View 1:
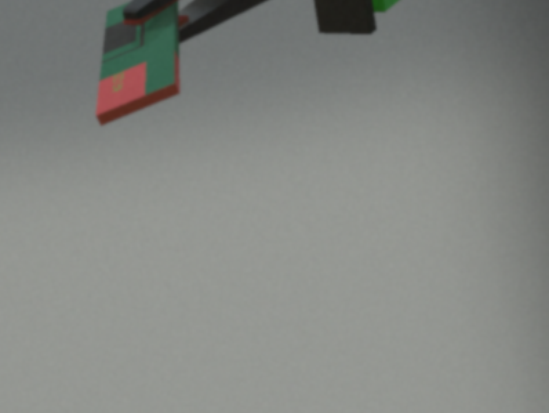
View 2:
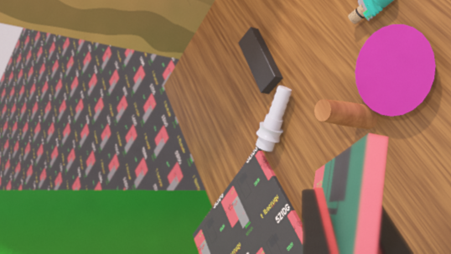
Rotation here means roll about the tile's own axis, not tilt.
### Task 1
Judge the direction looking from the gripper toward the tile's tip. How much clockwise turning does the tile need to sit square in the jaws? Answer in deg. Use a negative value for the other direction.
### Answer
-13

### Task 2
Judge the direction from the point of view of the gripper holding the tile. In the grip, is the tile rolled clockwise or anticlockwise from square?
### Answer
clockwise

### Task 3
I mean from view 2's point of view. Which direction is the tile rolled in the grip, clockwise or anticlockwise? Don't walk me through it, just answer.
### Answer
clockwise
